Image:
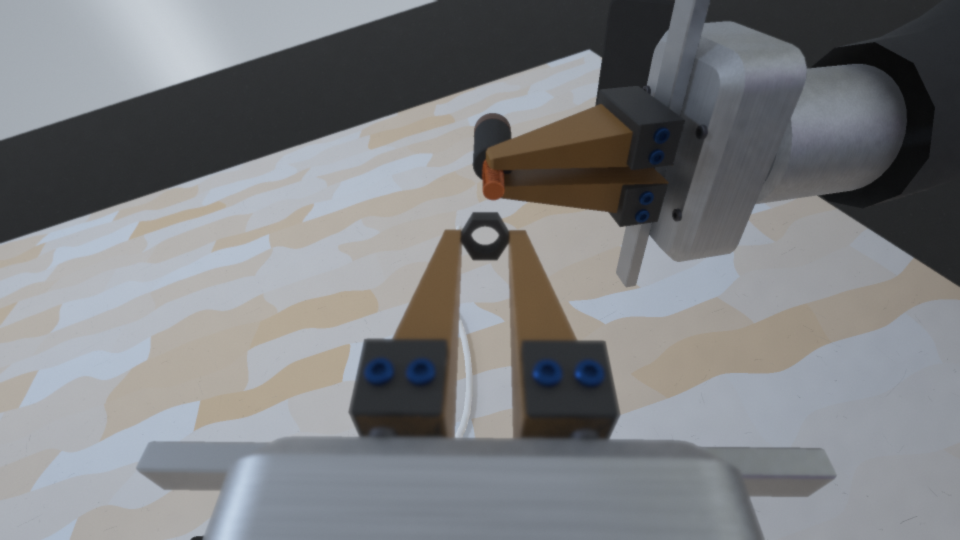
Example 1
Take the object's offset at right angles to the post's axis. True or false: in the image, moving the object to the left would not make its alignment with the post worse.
False
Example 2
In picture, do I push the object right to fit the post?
Yes
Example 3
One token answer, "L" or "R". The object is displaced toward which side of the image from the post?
L
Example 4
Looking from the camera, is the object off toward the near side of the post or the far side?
Near side
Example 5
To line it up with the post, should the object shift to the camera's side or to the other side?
the other side
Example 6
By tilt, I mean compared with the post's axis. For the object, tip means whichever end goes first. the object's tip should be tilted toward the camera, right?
yes
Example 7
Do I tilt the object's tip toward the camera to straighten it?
Yes.
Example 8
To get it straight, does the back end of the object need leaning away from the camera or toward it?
Away from the camera
